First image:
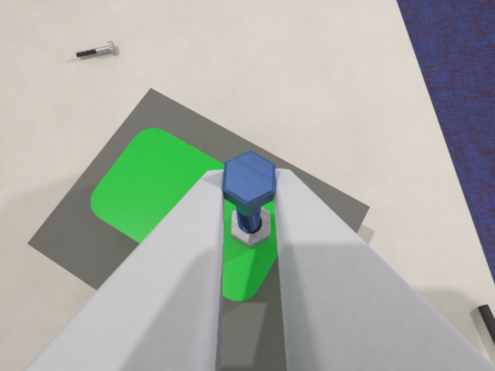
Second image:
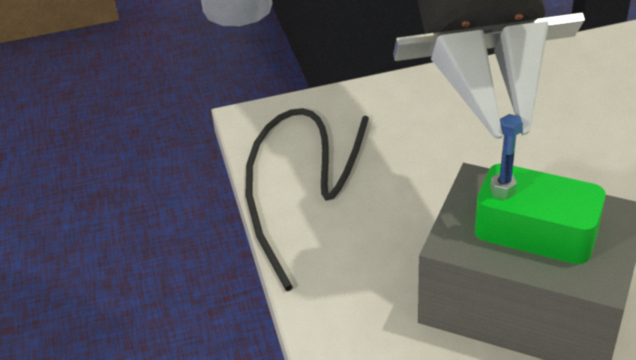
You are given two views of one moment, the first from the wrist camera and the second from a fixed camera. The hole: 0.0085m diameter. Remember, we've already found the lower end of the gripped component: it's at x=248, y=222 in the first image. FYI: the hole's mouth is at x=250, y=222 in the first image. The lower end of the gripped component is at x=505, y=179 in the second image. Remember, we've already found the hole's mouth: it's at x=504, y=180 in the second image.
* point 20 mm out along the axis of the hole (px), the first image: x=251, y=208
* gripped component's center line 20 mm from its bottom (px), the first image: x=248, y=208
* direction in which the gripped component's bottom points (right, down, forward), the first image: [0.00, 0.32, 0.95]
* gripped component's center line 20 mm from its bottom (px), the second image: x=507, y=156
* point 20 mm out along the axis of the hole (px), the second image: x=506, y=156
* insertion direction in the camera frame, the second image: [0.06, 0.74, 0.67]
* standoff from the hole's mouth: 0.1 mm
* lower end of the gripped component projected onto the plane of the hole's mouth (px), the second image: x=505, y=180
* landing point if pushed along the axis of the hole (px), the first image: x=248, y=222
